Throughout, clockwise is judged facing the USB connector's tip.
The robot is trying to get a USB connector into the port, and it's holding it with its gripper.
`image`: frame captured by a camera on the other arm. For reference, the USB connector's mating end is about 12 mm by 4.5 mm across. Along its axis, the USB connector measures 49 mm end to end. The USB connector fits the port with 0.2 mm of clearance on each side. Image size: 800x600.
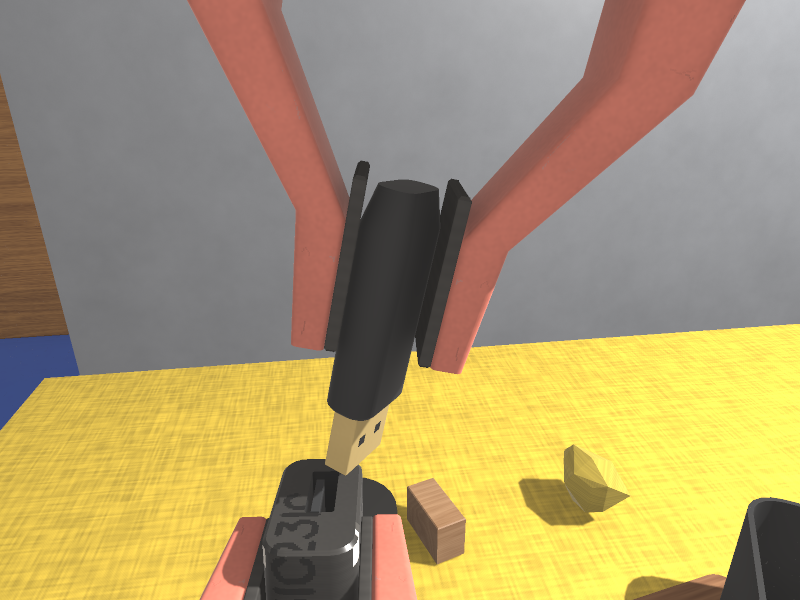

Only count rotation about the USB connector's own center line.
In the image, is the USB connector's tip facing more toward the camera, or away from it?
away

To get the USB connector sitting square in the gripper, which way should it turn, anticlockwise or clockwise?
clockwise
